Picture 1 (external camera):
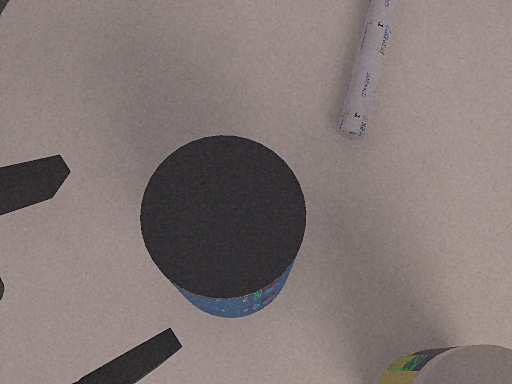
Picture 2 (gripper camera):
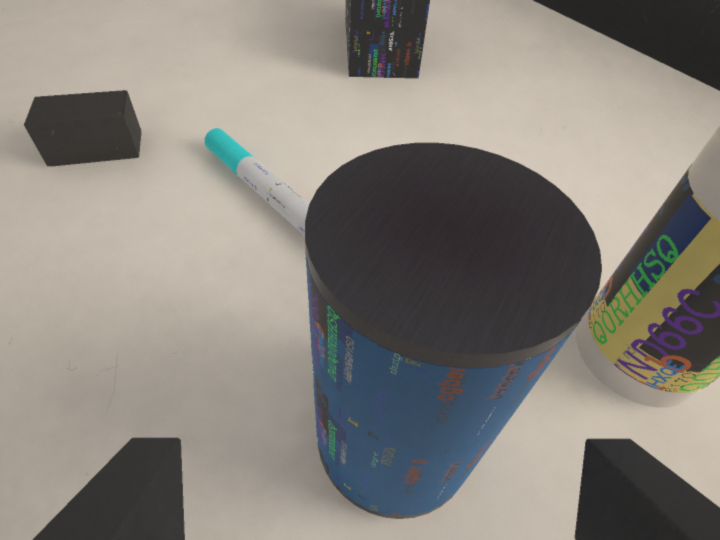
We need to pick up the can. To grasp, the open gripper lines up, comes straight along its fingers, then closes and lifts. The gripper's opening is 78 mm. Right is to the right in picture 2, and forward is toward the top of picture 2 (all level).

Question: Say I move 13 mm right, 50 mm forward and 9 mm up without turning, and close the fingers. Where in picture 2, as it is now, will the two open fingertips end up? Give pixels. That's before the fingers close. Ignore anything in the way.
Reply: (278, 267) and (585, 273)

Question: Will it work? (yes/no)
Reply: yes
